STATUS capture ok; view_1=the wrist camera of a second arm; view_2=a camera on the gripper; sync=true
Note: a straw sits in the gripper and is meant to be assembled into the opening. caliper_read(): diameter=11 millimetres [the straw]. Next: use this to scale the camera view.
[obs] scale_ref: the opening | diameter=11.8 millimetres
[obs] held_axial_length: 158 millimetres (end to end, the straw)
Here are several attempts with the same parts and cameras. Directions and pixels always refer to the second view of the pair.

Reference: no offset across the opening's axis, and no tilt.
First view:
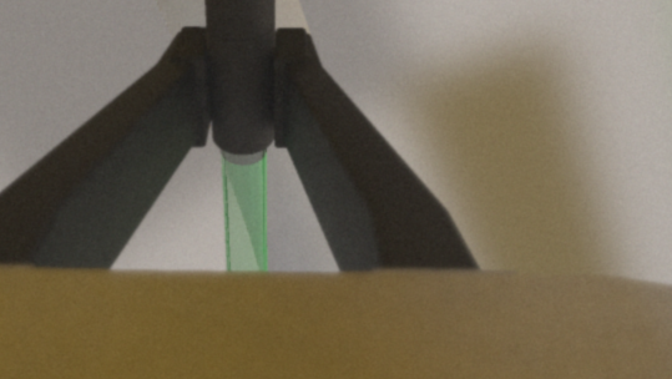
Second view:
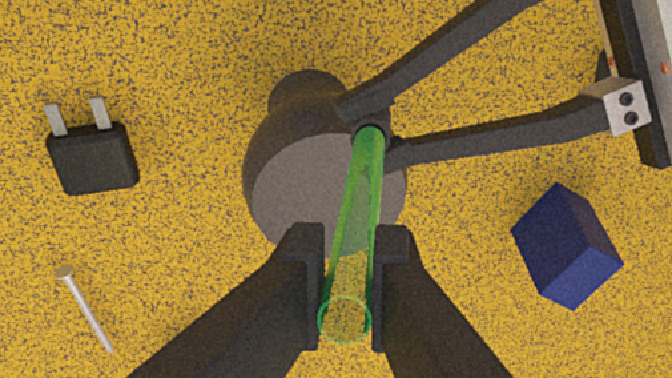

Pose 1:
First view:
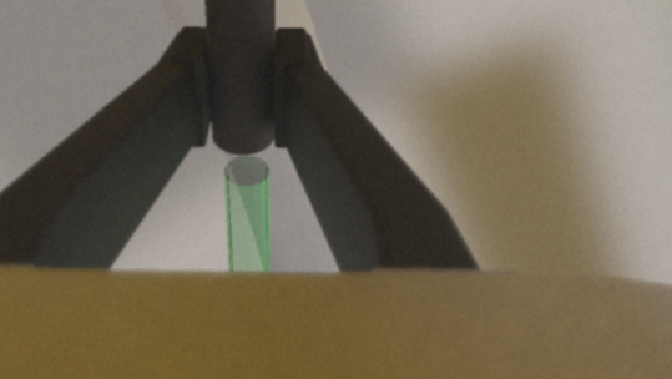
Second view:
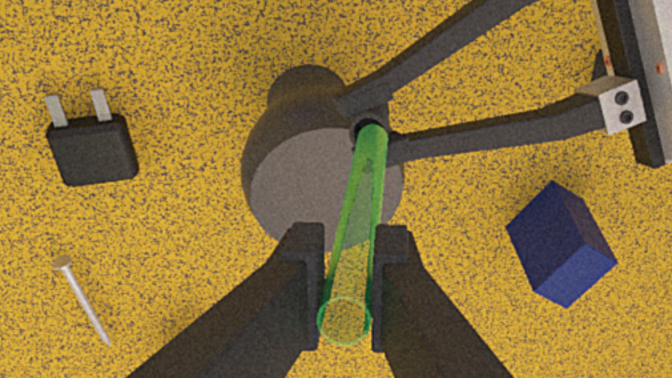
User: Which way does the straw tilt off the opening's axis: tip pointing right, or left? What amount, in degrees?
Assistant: 0 degrees
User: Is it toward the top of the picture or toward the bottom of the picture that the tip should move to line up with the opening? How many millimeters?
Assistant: 0 mm
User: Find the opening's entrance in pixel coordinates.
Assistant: [368, 133]
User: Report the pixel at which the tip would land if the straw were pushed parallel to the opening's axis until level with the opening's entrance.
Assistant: [373, 133]
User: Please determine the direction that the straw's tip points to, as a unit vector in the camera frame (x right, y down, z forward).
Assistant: [0.02, -0.40, 0.92]
